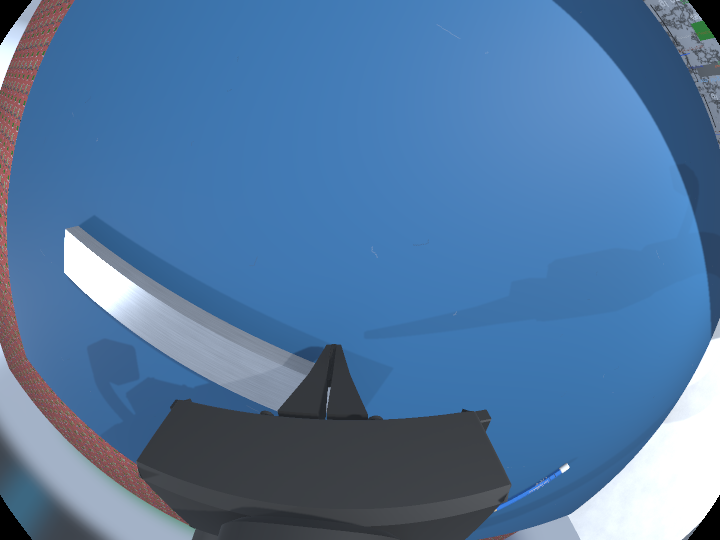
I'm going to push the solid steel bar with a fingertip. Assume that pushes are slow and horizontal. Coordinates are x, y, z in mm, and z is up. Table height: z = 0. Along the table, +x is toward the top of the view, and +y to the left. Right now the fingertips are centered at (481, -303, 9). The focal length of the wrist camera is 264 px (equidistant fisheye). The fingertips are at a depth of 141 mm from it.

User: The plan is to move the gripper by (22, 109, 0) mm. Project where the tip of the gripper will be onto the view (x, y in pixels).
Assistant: (163, 306)

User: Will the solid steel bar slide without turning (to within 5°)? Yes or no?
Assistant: Yes

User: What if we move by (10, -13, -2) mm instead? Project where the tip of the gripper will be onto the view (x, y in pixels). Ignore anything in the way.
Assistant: (357, 330)
